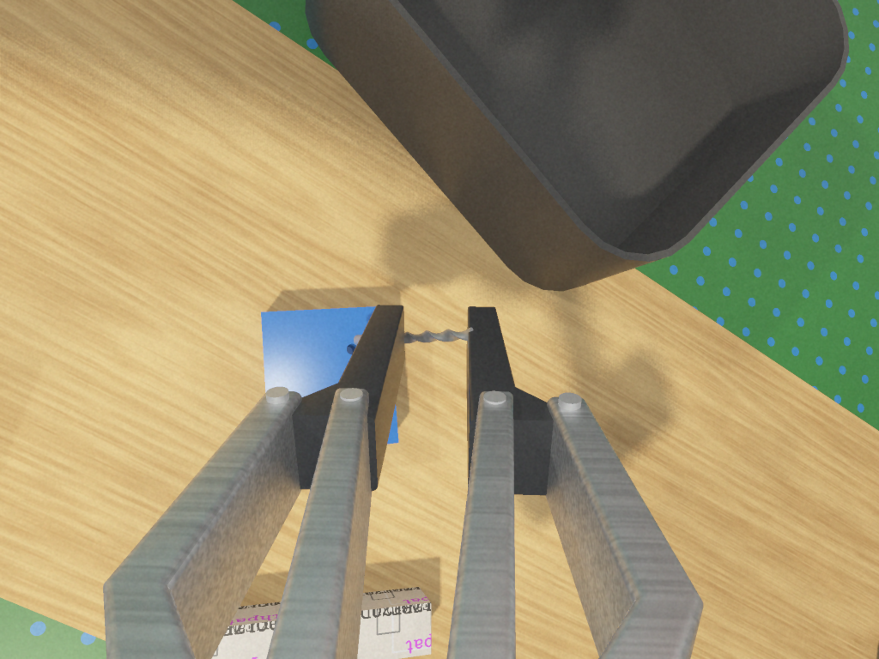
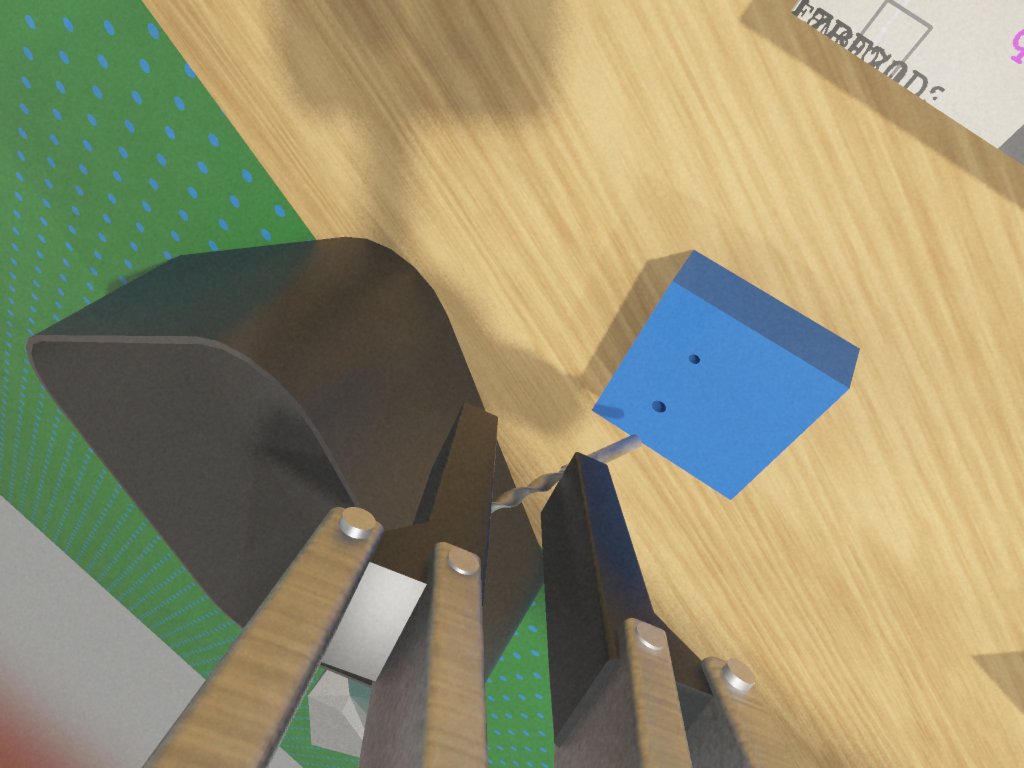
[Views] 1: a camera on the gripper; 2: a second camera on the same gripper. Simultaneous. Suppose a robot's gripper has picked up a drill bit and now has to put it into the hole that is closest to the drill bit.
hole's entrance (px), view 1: (352, 349)
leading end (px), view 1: (357, 340)
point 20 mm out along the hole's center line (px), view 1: (359, 345)
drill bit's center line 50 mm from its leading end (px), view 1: (457, 334)
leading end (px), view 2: (636, 440)
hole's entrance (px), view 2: (658, 406)
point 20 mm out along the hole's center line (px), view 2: (630, 456)
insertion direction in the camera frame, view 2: [0.48, -0.57, 0.67]
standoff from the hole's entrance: 13 mm
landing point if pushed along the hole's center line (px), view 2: (653, 410)
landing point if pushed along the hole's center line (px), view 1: (352, 343)
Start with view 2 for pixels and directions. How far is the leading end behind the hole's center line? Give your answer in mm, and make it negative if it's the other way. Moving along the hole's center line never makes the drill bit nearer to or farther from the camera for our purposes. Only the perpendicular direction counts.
2
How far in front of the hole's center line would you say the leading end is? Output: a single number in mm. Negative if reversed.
-2
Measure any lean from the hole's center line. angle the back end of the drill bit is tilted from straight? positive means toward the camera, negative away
+7°
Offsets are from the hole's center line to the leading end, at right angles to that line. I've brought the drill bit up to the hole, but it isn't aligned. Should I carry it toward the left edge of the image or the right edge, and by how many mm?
The right edge, 1 mm
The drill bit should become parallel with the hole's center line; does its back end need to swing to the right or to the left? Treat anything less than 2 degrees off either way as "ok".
right
